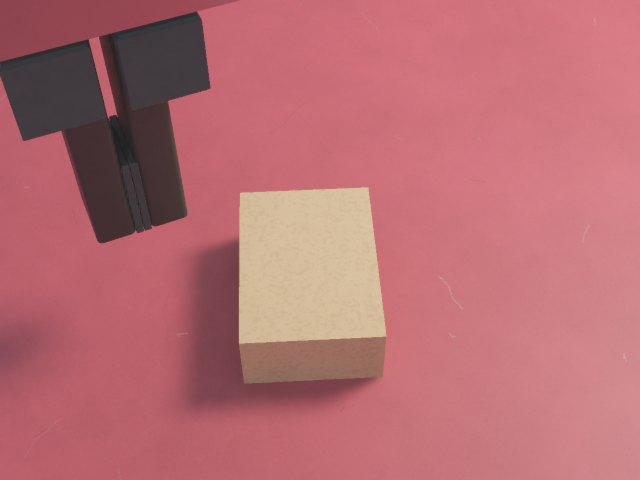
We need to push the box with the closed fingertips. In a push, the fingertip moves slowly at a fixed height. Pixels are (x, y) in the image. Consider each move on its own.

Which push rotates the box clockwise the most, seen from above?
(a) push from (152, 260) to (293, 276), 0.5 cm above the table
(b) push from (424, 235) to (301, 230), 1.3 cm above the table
(a)

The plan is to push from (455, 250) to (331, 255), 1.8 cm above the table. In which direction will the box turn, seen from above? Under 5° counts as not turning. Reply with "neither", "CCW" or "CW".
CCW

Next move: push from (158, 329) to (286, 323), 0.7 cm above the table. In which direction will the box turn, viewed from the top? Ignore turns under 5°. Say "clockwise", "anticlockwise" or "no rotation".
anticlockwise

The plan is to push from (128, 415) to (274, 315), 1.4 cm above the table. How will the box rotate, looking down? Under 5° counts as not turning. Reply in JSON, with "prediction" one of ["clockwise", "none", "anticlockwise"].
{"prediction": "anticlockwise"}

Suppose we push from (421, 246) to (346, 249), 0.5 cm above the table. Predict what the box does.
It slides, and turns counterclockwise by about 25° (seen from above).
